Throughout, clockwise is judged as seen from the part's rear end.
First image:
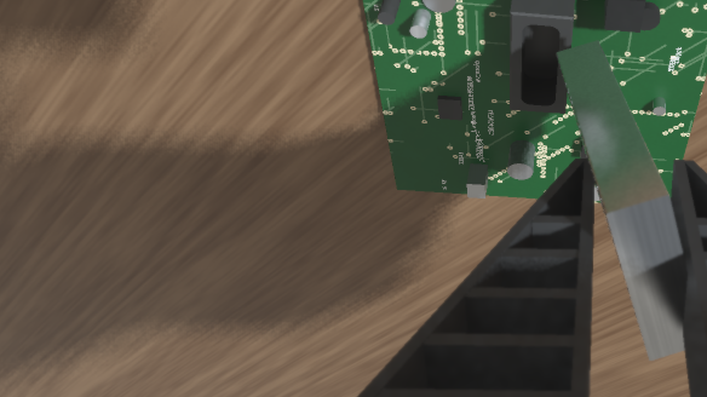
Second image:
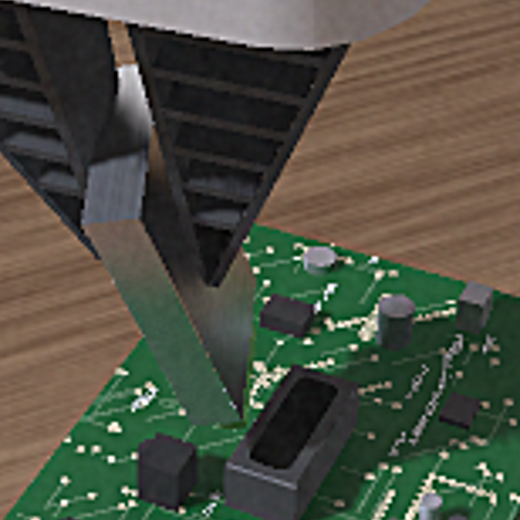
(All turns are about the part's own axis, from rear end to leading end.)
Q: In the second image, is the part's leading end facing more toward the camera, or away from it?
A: away
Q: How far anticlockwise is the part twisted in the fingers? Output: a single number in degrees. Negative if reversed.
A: 15
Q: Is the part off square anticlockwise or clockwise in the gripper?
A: anticlockwise
